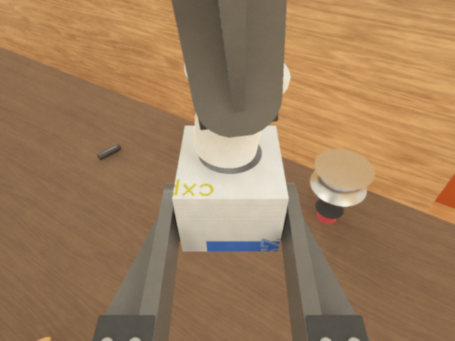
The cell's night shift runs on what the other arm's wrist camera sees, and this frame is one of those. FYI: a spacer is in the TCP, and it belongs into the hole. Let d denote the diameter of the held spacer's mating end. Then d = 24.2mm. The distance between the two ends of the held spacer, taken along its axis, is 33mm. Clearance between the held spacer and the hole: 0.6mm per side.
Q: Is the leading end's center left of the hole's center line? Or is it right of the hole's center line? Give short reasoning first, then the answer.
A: Leading end at (225, 145), hole at (230, 151)
Gap along the axis ≈ 4.6 mm
Pushed straight in, it lands at (225, 154)
Its miss has a component of 4.7 px left
Scale that way ≈ 2.53 px/mm
Offset = 4.7 / 2.53 = 1.9 mm
=> left
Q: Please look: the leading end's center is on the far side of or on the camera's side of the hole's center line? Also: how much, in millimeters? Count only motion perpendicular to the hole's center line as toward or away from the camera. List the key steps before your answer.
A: Leading end at (225, 145), hole at (230, 151)
Gap along the axis ≈ 4.6 mm
Pushed straight in, it lands at (225, 154)
Its miss has a component of 2.6 px towards the camera
Scale that way ≈ 1.65 px/mm
Offset = 2.6 / 1.65 = 1.6 mm
=> 1.6 mm to the camera's side
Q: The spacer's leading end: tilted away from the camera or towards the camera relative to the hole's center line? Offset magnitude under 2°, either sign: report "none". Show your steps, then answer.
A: Leading end at (225, 145)
10 mm back along its center line: (228, 124)
If it were straight, that would be at (225, 123)
The difference has a component of 0.8 px towards the camera
At about 1.63 px/mm, that's 0.8 / 1.63 = 0.5 mm
Its back end leans asin(0.5 / 10) = 3° that way, so its leading end points away from the camera
=> away
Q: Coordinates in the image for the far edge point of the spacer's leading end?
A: (225, 125)
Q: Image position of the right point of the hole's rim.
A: (262, 151)
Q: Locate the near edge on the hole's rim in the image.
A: (230, 174)
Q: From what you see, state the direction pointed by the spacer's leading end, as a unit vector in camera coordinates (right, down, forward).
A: [-0.13, 0.67, 0.73]
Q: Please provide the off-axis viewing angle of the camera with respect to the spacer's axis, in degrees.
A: 48
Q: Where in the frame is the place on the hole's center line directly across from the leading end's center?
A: (230, 142)
